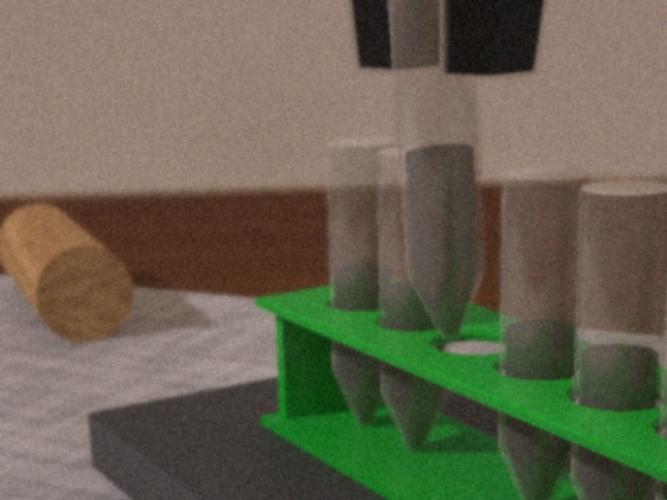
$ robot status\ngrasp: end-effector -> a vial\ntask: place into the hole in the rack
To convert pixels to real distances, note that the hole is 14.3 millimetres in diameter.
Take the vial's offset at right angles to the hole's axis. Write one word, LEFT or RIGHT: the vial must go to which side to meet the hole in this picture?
RIGHT
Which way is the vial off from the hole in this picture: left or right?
left
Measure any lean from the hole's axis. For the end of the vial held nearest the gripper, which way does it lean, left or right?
left
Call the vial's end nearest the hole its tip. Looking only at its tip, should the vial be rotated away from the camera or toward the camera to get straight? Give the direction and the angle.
Toward the camera, 3.3°
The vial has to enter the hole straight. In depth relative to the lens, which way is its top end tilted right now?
Toward the lens
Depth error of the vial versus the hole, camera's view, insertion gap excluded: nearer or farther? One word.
nearer
